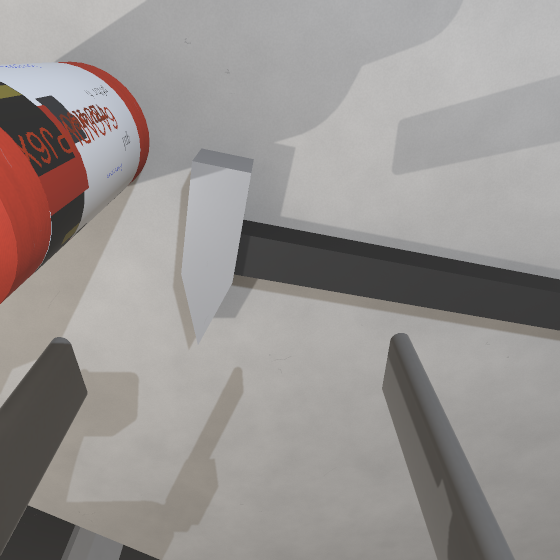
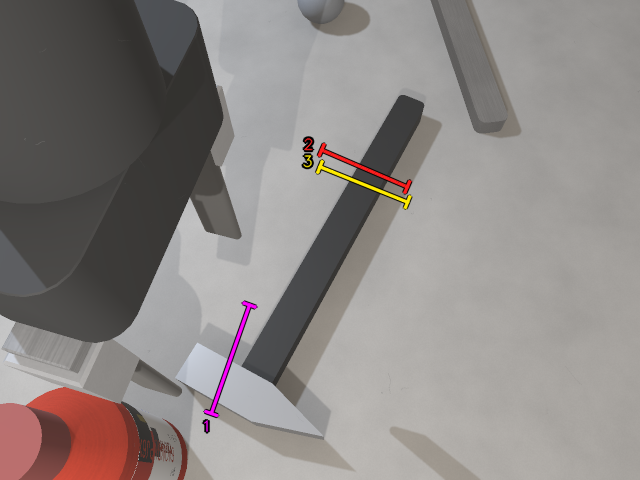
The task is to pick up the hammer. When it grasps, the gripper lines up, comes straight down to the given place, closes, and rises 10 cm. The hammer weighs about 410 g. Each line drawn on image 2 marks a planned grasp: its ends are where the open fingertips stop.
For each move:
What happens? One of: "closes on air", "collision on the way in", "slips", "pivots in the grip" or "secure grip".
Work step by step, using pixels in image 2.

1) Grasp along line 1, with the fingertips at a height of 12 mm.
Open fingertips: (211, 413) and (249, 305)
Way in: clear.
The fingers overlap it by 13 mm from their tips.
Width at the pads: 28 mm
Once gripped, the pads press on it about 5° from head-on.
Weight: about 410 g
Center of mass: (259, 365), 25 mm horizontally from the middle of where it's gripped
The pads can hold that.
Answer: secure grip
